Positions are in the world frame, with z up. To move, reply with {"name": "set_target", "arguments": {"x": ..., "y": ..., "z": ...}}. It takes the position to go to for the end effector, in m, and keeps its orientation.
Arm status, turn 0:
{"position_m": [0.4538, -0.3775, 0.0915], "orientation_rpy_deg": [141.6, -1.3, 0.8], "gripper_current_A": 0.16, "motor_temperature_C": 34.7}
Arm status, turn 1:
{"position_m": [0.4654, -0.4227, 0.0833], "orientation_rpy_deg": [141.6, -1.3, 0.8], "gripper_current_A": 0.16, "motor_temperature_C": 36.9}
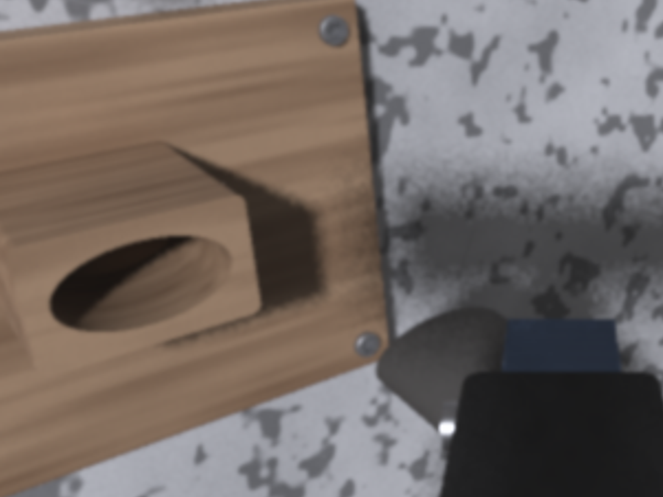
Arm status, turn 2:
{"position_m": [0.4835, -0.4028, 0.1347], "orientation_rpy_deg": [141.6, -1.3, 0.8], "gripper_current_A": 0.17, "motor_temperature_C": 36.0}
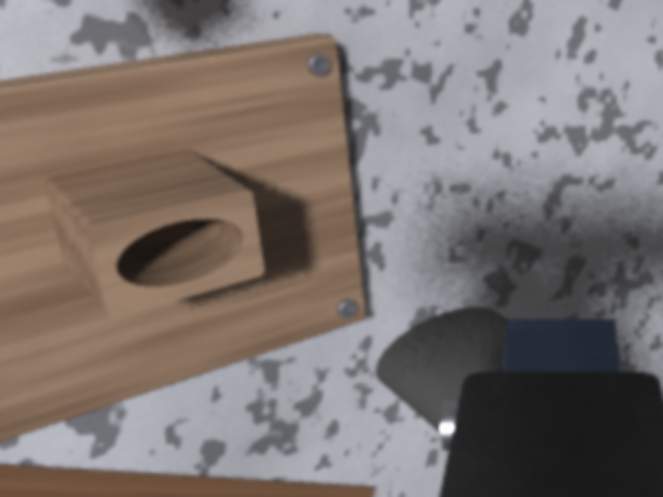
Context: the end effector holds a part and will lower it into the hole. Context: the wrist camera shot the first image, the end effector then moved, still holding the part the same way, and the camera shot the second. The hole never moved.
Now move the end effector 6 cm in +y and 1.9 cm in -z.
{"name": "set_target", "arguments": {"x": 0.4835, "y": -0.3428, "z": 0.1157}}
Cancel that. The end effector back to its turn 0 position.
{"name": "set_target", "arguments": {"x": 0.4538, "y": -0.3775, "z": 0.0915}}
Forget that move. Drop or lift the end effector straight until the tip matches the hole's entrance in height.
{"name": "set_target", "arguments": {"x": 0.4835, "y": -0.4028, "z": 0.0714}}
